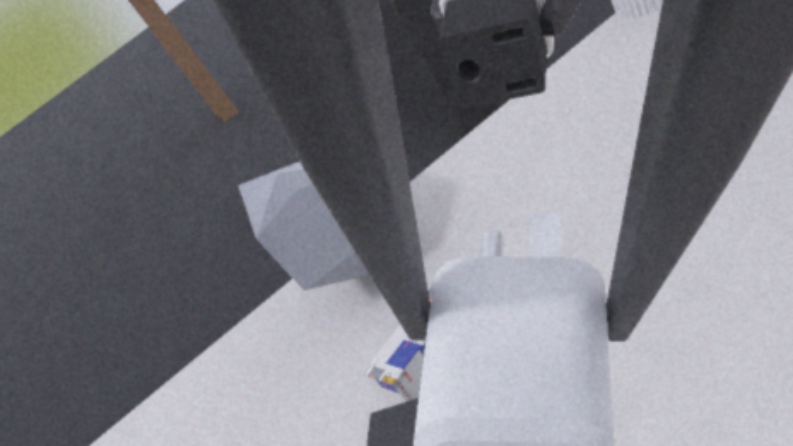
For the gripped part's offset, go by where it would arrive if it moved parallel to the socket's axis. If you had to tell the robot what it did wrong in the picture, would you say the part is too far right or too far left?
I'd say it's too far right.
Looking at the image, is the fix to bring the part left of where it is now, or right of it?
The fix is to bring it left.
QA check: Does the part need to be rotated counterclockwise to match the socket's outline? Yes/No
Yes
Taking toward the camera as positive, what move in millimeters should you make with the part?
15.4 mm
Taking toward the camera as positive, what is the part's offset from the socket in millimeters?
-15.4 mm
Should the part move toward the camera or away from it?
toward
